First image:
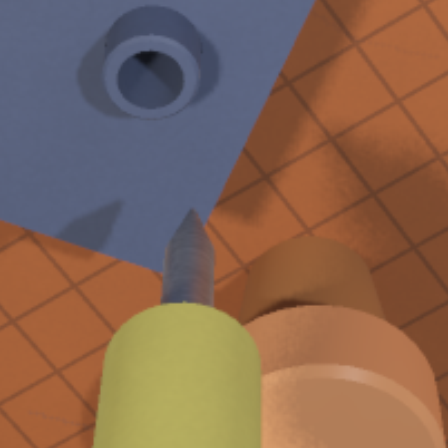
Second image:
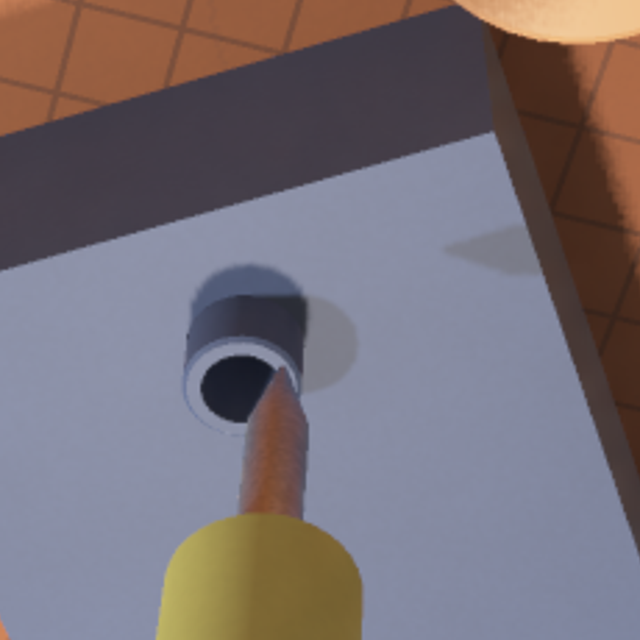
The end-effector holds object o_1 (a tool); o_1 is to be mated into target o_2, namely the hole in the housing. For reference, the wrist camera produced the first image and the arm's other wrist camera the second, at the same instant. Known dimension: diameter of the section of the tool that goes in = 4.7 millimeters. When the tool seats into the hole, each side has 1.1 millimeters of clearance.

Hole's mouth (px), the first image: (150, 80)
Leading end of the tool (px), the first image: (192, 211)
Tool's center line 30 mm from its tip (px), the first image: (179, 420)
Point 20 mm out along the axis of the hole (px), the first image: (140, 199)
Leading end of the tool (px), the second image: (283, 369)
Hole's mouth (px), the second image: (241, 389)
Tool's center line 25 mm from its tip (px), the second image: (262, 605)
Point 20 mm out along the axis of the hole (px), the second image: (229, 552)
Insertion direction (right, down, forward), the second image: [-0.02, -0.39, 0.92]
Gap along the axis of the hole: 9.8 mm
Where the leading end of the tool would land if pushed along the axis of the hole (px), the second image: (286, 296)
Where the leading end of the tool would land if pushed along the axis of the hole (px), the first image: (194, 153)
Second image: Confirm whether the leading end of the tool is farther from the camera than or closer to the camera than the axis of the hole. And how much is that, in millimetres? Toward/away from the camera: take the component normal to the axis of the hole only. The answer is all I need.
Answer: Closer, 9.2 mm
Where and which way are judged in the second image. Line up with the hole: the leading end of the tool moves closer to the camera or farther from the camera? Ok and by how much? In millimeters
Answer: Farther, 9.2 mm
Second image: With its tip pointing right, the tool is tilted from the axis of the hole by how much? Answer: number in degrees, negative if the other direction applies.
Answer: 1
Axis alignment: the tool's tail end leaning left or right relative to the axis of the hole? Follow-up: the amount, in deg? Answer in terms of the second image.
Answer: Left, 1 deg
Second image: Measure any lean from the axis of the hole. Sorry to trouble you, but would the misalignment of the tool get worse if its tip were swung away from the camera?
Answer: No
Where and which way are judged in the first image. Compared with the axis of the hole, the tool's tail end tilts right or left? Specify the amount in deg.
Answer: Left, 1 deg
